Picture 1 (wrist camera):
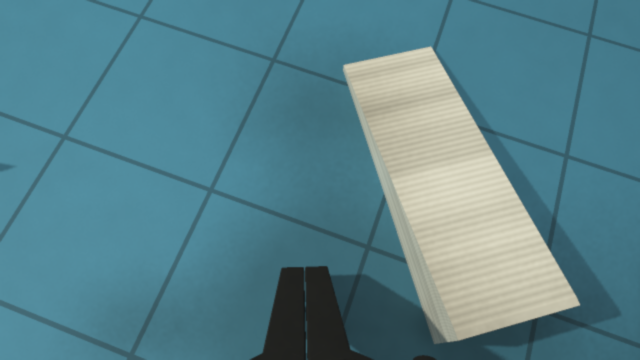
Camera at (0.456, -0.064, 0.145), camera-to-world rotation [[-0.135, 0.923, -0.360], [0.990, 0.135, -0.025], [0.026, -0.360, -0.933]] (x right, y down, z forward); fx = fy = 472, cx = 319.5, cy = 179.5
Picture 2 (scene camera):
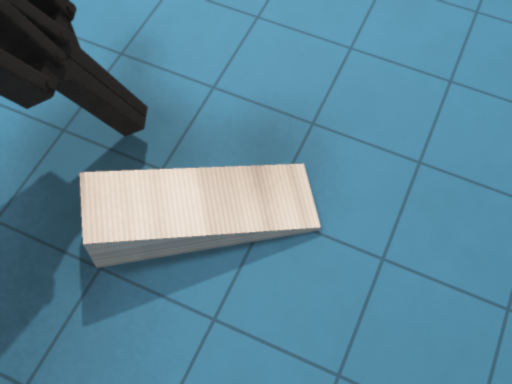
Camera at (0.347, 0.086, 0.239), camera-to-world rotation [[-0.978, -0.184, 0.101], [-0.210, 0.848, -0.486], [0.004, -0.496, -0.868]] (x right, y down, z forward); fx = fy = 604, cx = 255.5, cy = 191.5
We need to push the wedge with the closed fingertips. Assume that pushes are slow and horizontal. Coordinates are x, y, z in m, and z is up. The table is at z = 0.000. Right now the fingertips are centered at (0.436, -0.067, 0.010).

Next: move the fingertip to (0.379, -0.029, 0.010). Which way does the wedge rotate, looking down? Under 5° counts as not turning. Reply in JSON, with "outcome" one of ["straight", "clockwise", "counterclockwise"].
{"outcome": "clockwise"}

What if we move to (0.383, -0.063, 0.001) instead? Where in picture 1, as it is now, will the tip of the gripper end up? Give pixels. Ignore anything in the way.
(341, 135)

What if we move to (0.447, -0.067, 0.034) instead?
(297, 319)

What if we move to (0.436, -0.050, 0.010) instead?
(366, 295)
